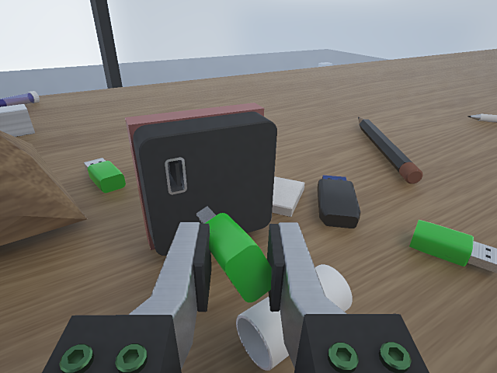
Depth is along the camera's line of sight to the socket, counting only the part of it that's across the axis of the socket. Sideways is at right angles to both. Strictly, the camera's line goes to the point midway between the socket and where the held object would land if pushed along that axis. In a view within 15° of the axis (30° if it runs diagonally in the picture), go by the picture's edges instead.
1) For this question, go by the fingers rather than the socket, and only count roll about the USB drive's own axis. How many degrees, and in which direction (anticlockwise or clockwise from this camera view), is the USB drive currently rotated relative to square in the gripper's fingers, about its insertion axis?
29°, anticlockwise
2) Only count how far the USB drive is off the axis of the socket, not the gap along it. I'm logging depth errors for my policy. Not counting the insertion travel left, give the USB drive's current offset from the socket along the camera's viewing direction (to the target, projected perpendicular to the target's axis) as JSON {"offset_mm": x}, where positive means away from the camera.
{"offset_mm": 8.3}
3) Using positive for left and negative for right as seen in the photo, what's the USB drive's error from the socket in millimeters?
-1.7 mm
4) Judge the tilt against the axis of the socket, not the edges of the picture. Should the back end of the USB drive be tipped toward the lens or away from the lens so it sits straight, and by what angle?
Away from the lens, 14°
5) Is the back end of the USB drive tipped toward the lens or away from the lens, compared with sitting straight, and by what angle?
Toward the lens, 14°
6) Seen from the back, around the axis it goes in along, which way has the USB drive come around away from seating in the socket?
Counterclockwise
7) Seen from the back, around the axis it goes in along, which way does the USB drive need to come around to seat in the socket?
Clockwise
